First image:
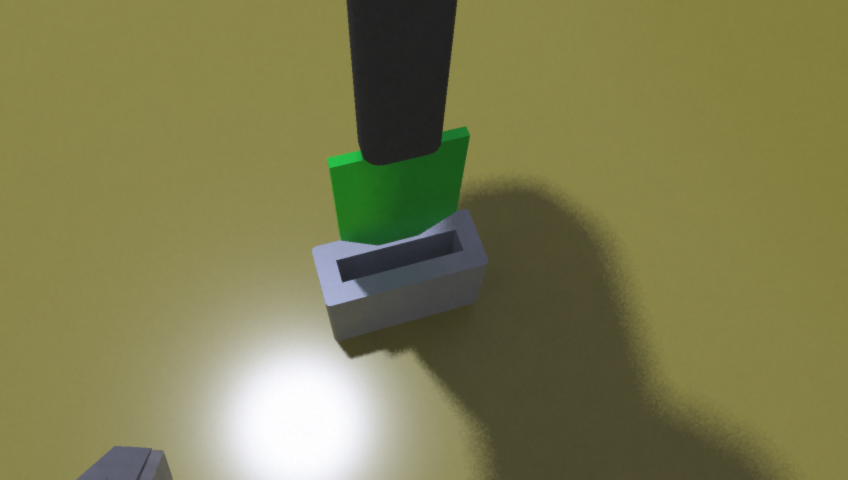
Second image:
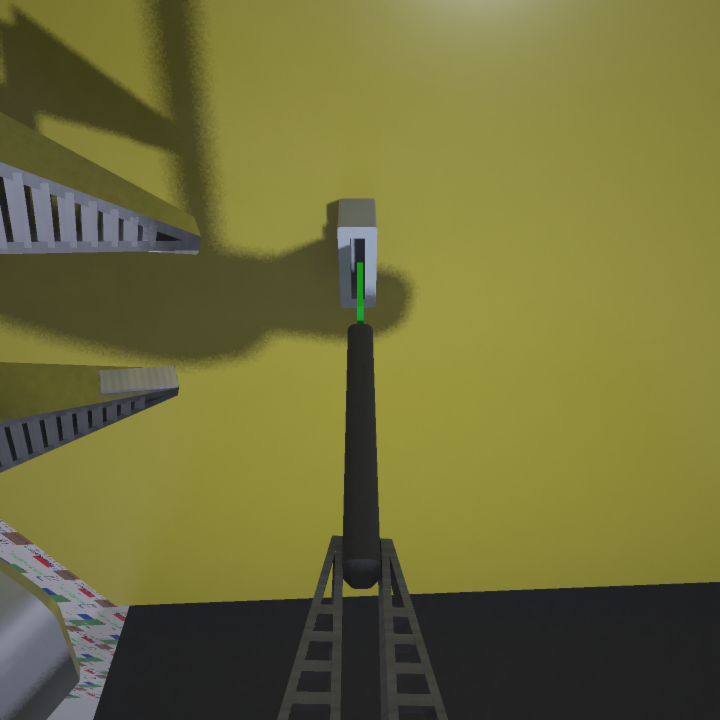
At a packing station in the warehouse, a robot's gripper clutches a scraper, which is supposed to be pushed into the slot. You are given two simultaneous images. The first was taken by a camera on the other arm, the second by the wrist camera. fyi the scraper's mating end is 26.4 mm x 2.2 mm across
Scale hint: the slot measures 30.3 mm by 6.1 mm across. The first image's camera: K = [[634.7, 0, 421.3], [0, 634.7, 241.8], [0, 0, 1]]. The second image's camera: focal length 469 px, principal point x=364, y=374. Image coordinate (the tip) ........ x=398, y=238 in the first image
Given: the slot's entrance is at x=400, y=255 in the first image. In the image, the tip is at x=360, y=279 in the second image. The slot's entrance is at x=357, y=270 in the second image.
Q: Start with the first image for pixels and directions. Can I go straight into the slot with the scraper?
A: Yes. It's lined up and straight, so guide it straight in.
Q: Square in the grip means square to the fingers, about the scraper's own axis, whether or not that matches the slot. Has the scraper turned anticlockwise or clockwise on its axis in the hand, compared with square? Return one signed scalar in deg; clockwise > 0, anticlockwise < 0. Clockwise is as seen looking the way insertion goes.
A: -8
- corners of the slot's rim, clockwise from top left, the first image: x=335, y=260, x=455, y=229, x=463, y=250, x=342, y=282
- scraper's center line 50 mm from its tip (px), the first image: x=400, y=95
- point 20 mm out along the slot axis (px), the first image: x=401, y=214
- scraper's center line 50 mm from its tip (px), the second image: x=360, y=362
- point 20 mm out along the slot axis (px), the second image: x=357, y=298
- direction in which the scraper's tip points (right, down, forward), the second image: [-0.01, -0.72, 0.70]
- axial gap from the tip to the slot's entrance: 7 mm
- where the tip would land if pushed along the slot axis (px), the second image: x=359, y=269
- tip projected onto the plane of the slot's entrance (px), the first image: x=397, y=252
